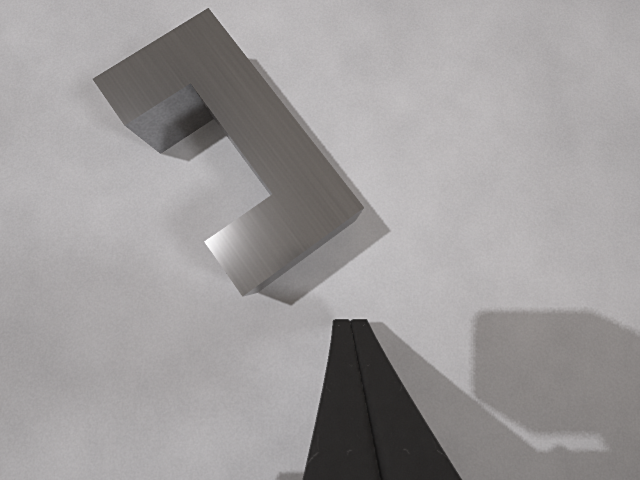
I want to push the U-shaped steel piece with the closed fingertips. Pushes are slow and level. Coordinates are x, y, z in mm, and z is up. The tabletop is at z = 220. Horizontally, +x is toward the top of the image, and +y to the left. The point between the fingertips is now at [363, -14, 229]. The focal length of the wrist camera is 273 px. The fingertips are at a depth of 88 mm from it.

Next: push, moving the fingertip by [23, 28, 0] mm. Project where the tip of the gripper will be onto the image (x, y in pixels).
[263, 257]

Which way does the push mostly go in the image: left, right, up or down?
left

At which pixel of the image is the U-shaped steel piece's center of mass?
[243, 148]

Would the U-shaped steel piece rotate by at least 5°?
Yes.

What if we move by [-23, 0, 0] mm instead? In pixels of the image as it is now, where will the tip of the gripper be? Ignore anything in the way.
[350, 405]

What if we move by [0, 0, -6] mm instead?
[347, 325]

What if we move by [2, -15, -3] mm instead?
[393, 321]

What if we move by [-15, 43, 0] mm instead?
[213, 378]
